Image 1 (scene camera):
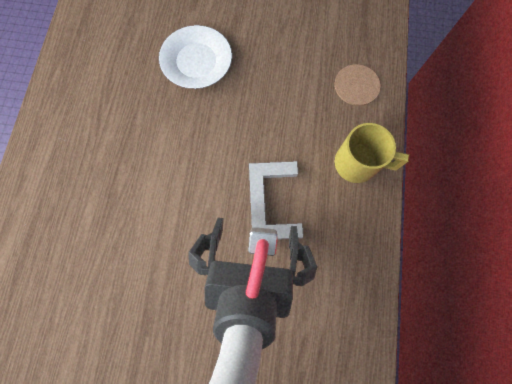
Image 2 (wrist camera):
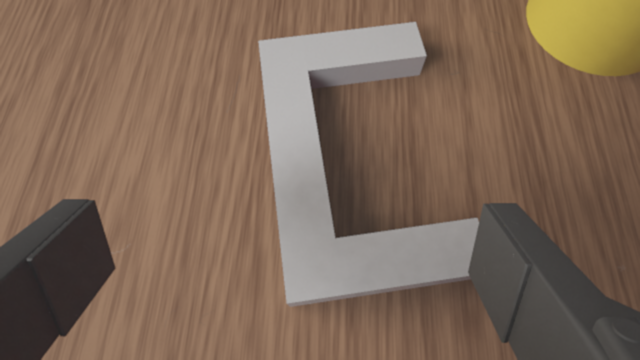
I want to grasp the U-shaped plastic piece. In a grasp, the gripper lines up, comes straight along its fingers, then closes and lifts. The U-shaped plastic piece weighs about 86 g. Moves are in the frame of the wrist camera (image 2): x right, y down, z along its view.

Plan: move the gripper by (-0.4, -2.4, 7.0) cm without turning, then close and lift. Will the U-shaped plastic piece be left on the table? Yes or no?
No
